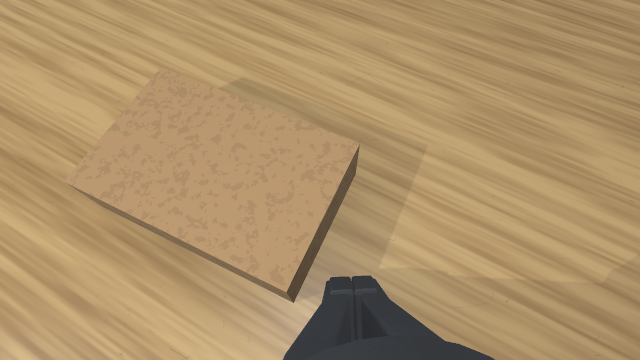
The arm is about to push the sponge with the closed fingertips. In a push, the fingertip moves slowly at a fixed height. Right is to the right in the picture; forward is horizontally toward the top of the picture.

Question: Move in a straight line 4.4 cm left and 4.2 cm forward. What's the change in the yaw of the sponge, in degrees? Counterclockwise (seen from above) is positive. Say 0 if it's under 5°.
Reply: 0

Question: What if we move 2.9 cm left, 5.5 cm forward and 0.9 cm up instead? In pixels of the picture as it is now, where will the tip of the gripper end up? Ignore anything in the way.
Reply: (285, 172)
